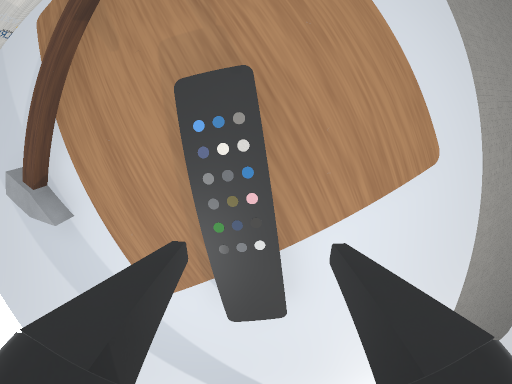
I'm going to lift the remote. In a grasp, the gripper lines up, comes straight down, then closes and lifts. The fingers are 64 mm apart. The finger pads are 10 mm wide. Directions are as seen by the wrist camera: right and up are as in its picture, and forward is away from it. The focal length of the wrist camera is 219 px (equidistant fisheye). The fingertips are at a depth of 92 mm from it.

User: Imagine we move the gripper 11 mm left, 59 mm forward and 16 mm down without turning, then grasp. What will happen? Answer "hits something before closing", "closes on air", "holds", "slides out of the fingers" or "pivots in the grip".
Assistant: holds

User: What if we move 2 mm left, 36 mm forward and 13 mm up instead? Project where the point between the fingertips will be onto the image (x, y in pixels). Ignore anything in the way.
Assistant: (254, 216)

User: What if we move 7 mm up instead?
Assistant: (258, 237)

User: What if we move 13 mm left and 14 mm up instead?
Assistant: (227, 221)

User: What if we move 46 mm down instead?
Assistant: (258, 338)
